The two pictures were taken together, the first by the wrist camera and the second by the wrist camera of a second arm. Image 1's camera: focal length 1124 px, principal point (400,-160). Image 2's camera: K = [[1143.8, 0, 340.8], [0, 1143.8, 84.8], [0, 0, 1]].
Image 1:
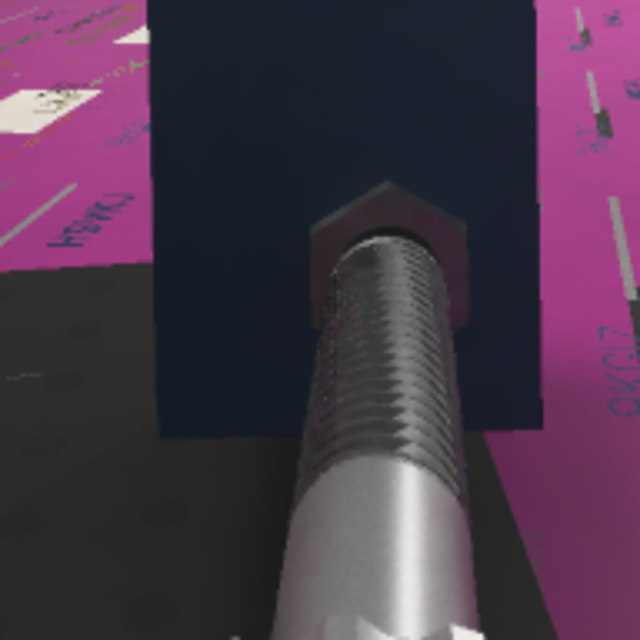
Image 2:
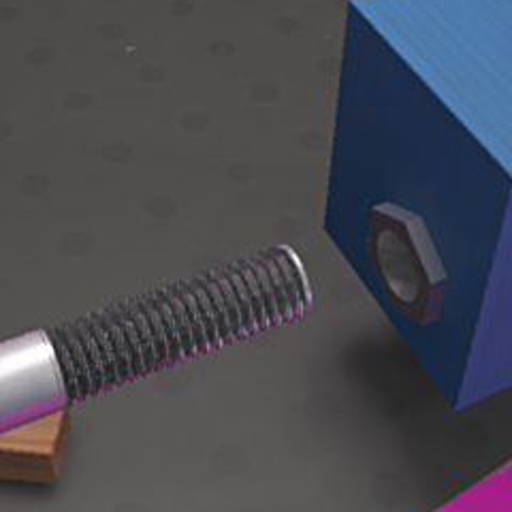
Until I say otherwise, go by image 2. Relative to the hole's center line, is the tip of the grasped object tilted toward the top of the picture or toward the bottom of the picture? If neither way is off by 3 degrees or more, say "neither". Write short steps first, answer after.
Tip at (295,279)
50 mm back along its center line: (109,348)
If it were straight, that would be at (110,350)
The difference has a component of 2.2 px toward the top of the picture
At about 4.23 px/mm, that's 2.2 / 4.23 = 0.5 mm
Its tail end leans asin(0.5 / 50) = 1° that way, so its tip points toward the bottom of the picture
Answer: neither

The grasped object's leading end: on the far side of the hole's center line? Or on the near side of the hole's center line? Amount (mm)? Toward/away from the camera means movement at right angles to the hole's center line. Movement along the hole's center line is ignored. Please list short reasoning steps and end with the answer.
Image 2: tip at (295,279), hole at (397,265)
Image 1: tip at (387,293), hole at (389,279)
Let g be the gap along the axis, d the offset away from image 2's camera, and s the offset downward in image 2
s ≈ -6.3 mm
In image 2 it looks 25.8 mm out along the axis: 0.91 g + 0.42 d = 25.8
In image 1 it looks 2.2 mm out along the axis: 0.38 g + 0.77 d + 0.51 s = 2.2
Solving: g = 32.5 mm, d = -9.0 mm
Answer: 9.0 mm to the near side
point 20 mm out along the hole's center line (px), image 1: (389,325)
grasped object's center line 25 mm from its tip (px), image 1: (385,367)
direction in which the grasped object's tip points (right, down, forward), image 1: [0.00, -0.01, 1.00]
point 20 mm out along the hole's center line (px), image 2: (334,290)
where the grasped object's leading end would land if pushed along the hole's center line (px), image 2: (401,239)
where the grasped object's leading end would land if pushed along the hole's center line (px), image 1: (388,222)
